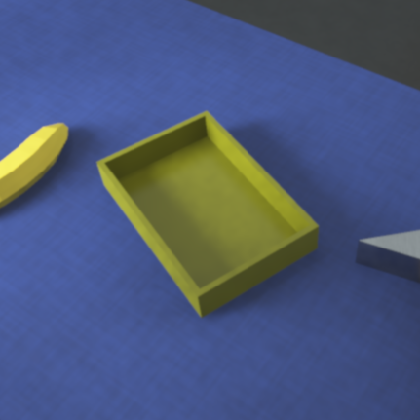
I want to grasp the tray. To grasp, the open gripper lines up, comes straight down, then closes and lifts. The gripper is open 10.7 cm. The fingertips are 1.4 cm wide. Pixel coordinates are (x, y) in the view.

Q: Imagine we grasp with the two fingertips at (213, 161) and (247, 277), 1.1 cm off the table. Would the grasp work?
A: No
